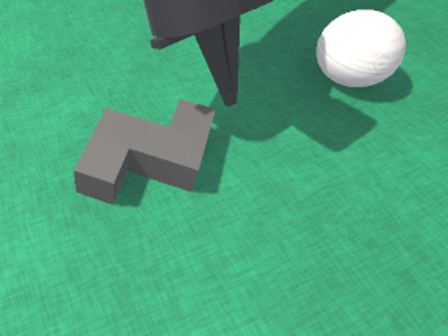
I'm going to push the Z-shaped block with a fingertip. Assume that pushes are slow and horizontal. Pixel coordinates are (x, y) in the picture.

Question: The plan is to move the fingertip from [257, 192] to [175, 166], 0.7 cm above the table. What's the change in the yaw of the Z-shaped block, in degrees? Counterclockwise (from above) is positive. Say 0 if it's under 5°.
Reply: 0
